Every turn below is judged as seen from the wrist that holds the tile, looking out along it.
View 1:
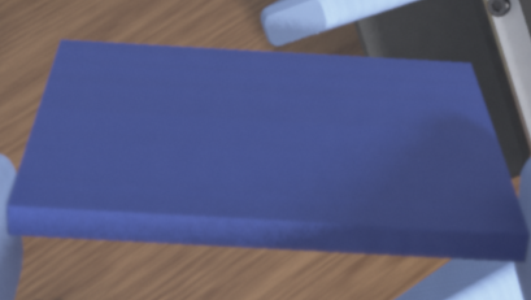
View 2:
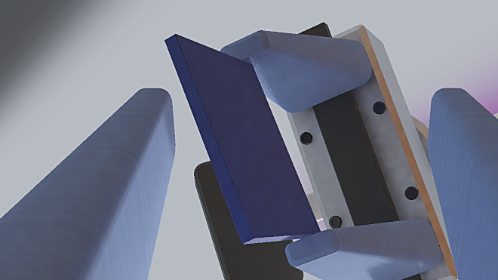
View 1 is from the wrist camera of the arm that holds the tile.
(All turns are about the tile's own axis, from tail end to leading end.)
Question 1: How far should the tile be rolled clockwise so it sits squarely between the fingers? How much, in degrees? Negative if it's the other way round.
-3.6

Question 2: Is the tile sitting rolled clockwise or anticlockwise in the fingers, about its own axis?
clockwise
